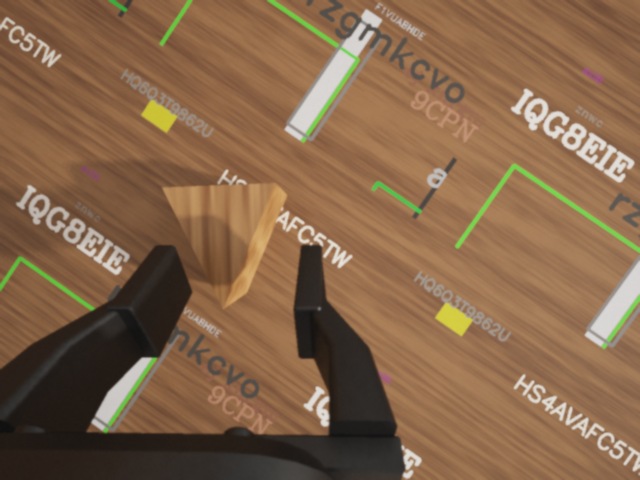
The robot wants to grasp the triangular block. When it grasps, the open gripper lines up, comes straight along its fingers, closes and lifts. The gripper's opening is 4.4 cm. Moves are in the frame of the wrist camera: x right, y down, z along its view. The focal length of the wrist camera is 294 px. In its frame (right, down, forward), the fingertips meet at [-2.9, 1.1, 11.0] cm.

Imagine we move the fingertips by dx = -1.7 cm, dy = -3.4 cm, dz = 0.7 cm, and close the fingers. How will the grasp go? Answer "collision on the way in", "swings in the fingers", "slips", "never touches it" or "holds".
never touches it

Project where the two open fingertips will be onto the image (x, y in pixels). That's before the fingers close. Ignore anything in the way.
[151, 183] and [261, 182]

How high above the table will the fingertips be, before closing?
4.5 cm
